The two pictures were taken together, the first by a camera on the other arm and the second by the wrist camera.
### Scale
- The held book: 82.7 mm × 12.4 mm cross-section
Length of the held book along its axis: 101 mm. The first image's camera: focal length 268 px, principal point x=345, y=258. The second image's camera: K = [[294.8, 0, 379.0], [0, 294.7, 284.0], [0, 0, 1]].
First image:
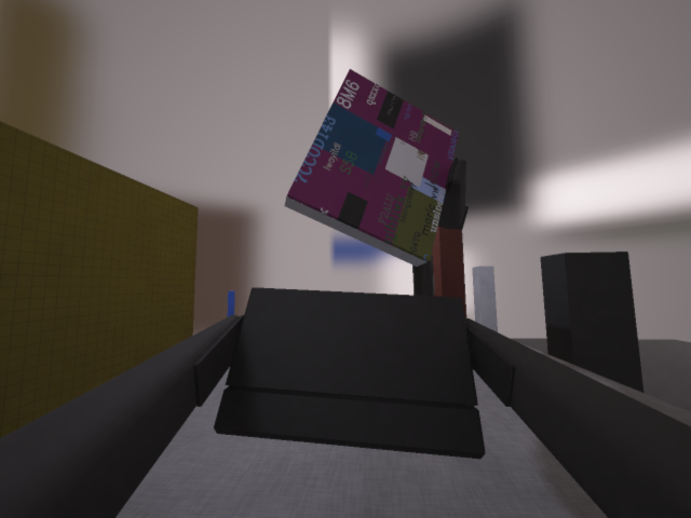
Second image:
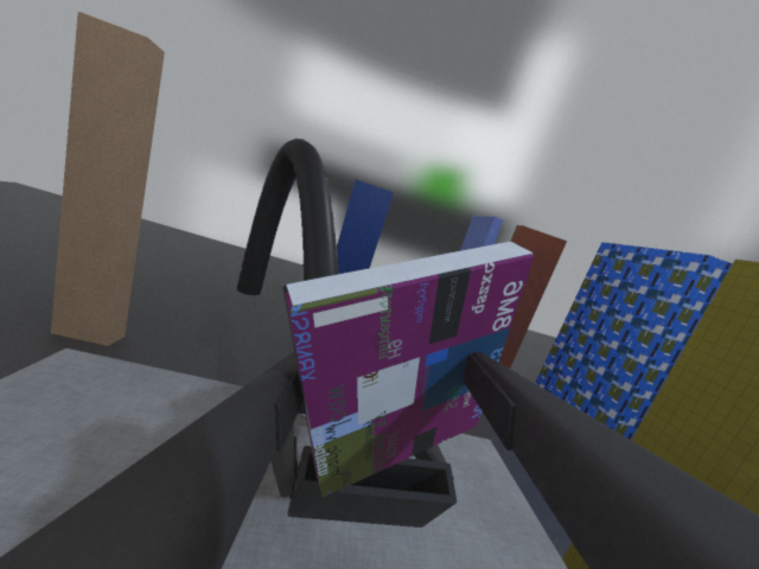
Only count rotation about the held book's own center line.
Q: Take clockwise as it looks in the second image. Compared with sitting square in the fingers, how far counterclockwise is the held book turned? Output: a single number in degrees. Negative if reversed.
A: +23

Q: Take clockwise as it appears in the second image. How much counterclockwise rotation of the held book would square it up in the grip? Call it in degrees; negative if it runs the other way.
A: -23
